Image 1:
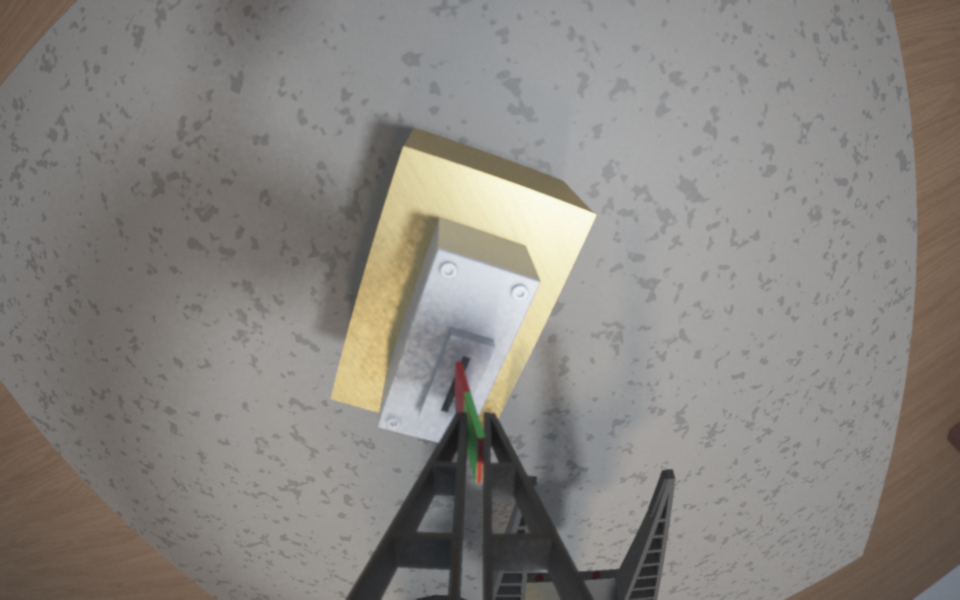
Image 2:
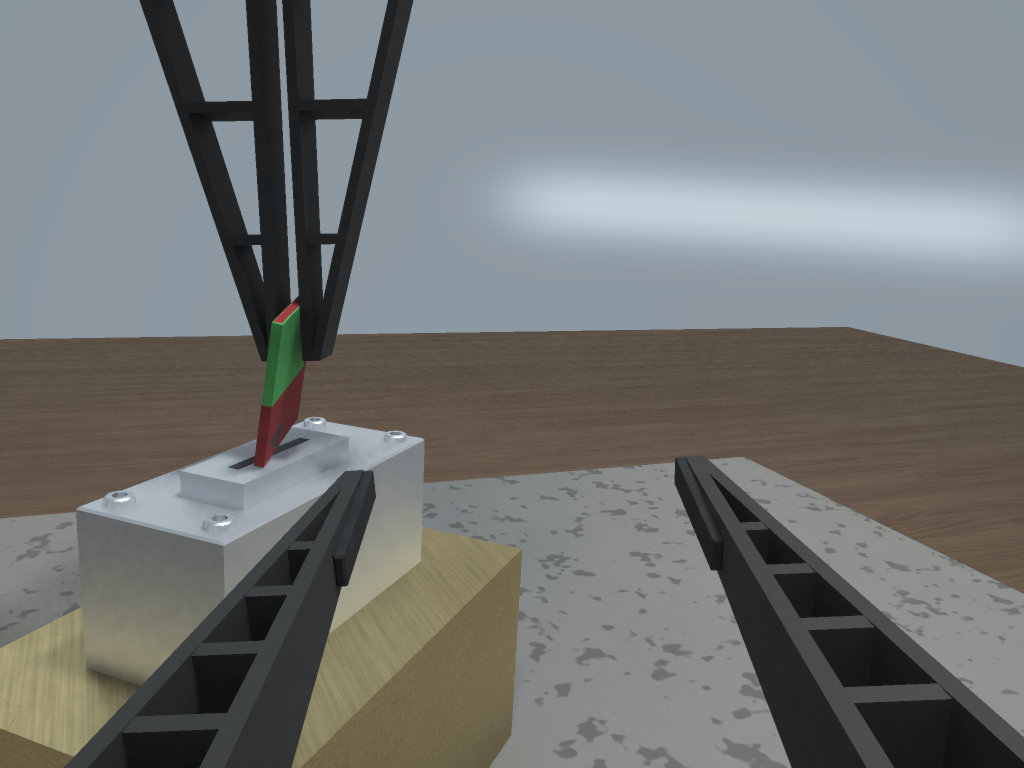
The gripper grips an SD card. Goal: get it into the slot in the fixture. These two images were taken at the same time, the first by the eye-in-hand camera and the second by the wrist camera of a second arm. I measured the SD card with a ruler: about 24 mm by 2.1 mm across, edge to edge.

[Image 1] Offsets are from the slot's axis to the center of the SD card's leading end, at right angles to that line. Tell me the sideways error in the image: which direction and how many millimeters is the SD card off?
Right, 1.0 mm
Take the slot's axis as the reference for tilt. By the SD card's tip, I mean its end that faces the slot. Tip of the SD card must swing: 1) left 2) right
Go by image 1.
2
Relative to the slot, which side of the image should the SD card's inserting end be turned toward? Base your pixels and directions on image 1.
Right
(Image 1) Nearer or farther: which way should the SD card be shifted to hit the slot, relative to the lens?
Farther
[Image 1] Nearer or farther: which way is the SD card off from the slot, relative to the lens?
Nearer
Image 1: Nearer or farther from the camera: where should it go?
farther
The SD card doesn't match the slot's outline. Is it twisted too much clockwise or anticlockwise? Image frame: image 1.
anticlockwise
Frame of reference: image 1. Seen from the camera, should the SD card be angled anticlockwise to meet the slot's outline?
No
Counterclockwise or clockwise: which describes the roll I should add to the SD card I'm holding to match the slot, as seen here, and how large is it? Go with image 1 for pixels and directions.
Clockwise, 20.0°.
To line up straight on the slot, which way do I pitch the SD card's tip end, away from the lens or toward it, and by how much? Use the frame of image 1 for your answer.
Away from the lens, 10.1°
